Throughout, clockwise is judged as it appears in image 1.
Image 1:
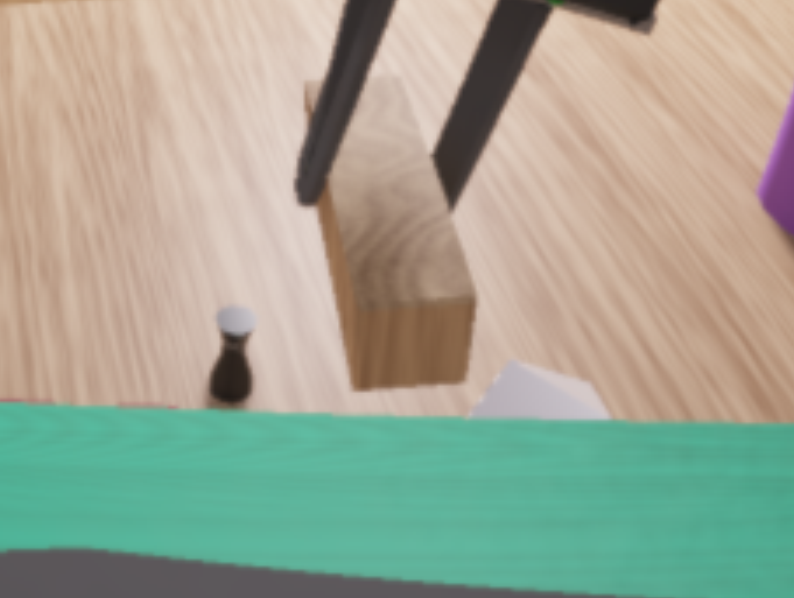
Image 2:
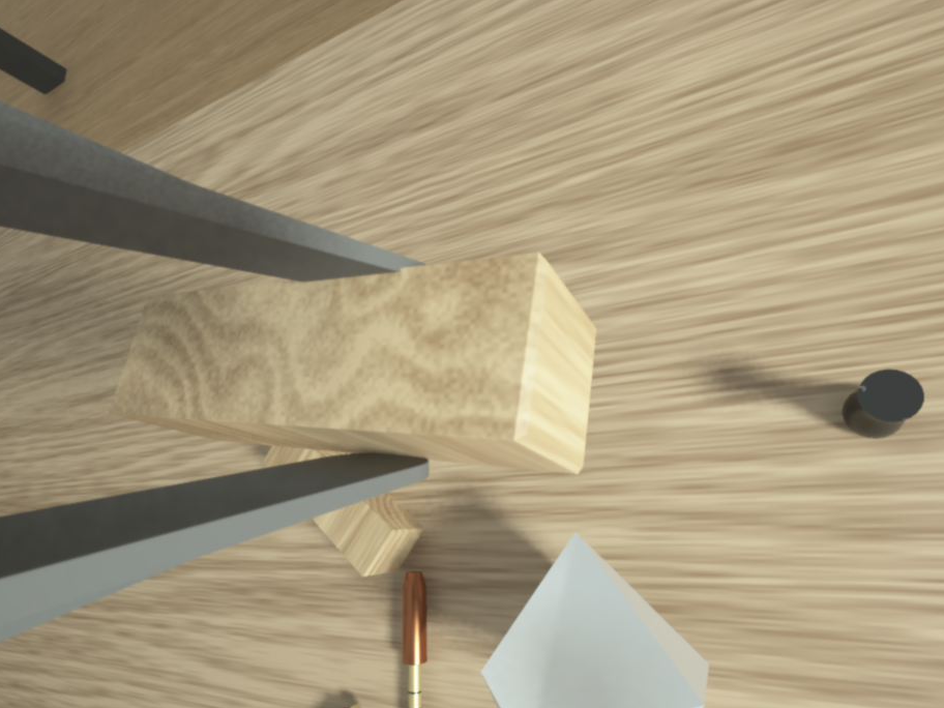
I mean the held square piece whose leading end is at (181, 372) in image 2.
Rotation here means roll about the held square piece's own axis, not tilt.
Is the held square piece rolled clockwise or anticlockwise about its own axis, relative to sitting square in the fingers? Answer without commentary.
Anticlockwise
